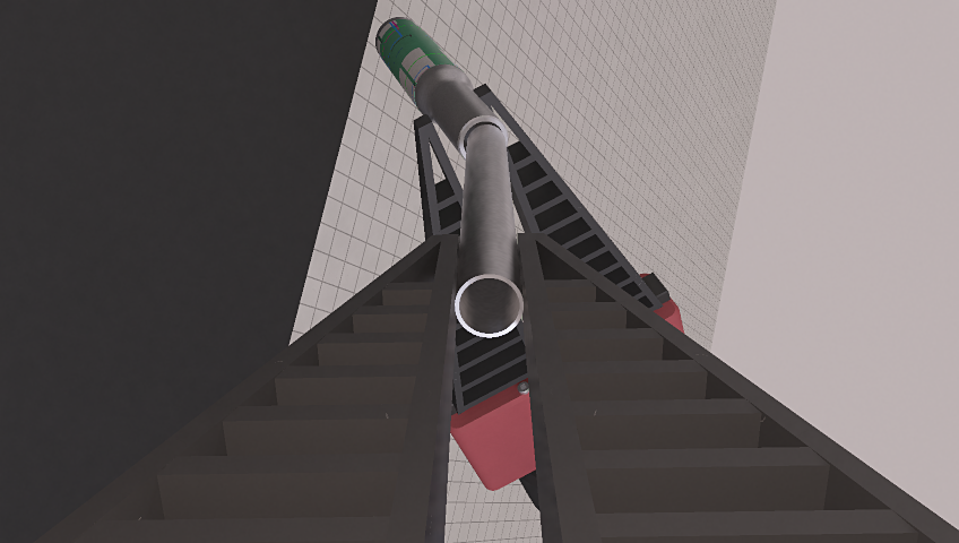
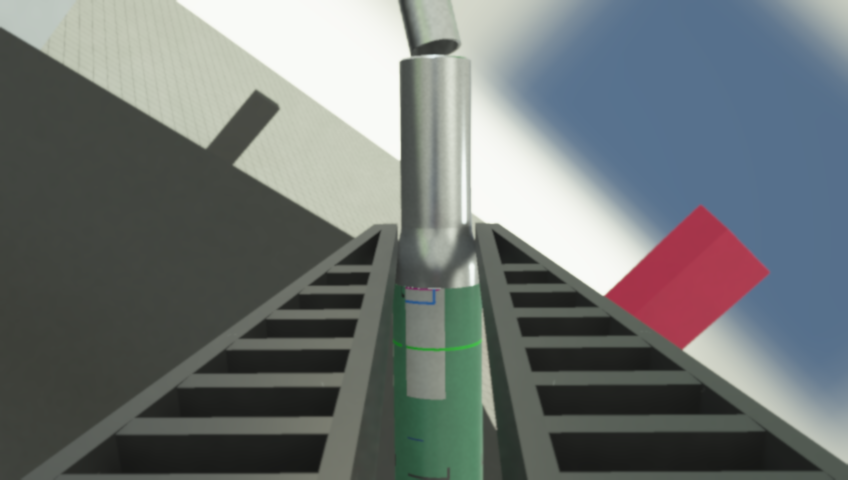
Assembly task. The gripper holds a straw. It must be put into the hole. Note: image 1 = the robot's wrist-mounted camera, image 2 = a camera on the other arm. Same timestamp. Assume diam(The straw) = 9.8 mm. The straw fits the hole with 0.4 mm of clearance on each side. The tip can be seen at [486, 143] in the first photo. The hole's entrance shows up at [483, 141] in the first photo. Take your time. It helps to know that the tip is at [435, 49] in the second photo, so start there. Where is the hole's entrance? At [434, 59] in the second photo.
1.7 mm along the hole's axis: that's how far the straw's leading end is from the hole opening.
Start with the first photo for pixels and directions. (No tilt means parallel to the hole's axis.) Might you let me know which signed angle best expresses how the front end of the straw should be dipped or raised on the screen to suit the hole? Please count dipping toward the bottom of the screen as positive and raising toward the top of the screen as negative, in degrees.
-8.0°

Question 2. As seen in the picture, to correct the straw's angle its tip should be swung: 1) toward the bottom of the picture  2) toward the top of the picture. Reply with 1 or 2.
2

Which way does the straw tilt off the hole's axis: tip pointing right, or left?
right

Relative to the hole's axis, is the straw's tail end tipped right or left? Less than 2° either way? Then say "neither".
left
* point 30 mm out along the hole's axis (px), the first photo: [522, 187]
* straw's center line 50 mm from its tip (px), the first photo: [487, 199]
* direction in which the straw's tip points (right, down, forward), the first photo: [0.00, -0.36, 0.93]
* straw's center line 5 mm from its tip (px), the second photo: [429, 24]
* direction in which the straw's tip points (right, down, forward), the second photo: [0.22, 0.97, -0.13]
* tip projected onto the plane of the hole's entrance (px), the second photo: [435, 59]
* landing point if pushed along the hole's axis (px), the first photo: [484, 141]
